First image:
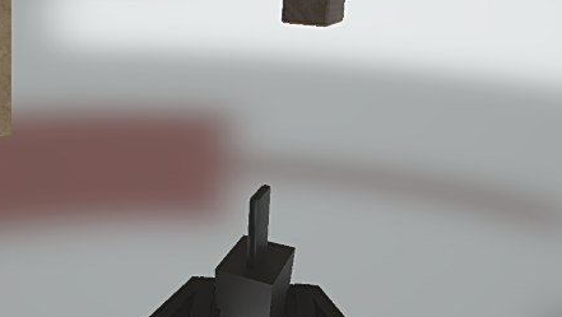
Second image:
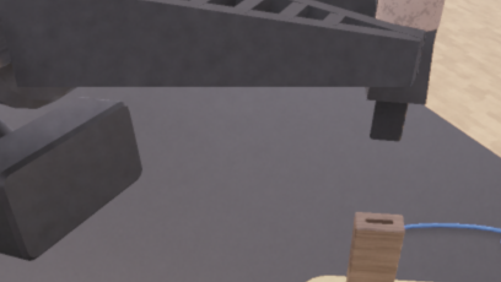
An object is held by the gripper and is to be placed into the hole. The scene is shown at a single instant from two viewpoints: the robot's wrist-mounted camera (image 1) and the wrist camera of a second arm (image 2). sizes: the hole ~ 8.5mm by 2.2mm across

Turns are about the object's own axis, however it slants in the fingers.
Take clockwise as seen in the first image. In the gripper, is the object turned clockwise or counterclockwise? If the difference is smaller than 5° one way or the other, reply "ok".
clockwise
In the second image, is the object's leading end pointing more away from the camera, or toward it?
away
